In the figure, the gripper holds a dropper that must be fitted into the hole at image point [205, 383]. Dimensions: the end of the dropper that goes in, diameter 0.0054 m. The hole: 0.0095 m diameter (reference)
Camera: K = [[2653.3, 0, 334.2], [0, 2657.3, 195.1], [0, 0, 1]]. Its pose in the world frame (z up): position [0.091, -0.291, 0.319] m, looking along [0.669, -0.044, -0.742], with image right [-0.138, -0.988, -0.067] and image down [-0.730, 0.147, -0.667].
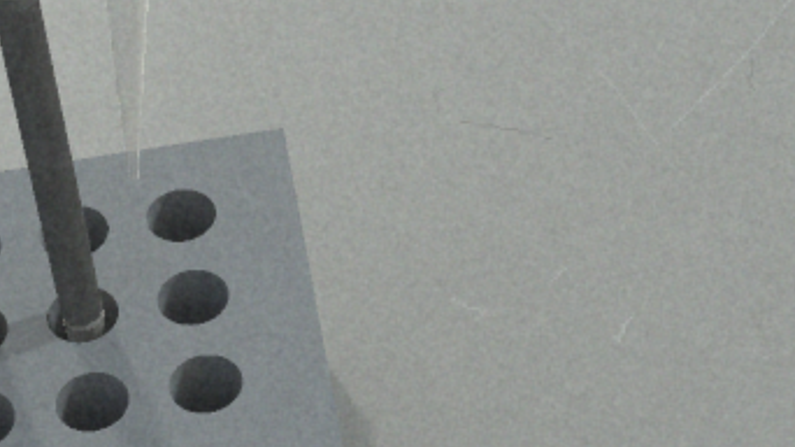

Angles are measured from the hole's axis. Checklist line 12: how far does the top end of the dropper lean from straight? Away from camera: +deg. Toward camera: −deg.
-3°
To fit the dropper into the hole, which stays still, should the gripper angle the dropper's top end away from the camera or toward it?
Angle the top end 3 degrees away from the camera.
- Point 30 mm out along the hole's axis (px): (179, 228)
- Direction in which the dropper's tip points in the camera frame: [-0.03, 0.64, 0.77]
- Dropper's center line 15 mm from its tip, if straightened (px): (117, 90)
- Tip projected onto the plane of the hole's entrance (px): (164, 348)
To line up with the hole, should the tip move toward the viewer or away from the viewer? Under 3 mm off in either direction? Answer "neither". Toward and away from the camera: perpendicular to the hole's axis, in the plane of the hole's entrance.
Toward
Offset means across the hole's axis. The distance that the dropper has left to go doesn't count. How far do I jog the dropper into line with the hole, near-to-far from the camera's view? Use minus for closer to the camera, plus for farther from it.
-7 mm
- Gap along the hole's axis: 33 mm
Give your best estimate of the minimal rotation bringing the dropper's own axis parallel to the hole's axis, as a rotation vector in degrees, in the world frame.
[-5, 3, 0]
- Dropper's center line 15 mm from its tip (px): (130, 94)
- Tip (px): (133, 177)
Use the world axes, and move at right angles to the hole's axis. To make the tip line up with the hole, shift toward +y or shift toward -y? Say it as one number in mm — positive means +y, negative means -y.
-5
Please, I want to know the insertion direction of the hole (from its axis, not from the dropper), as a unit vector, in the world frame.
[0.00, 0.00, -1.00]
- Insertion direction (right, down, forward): [0.07, 0.67, 0.74]
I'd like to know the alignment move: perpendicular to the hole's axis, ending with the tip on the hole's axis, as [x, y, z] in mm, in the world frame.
[-6.7, -4.7, 0.0]
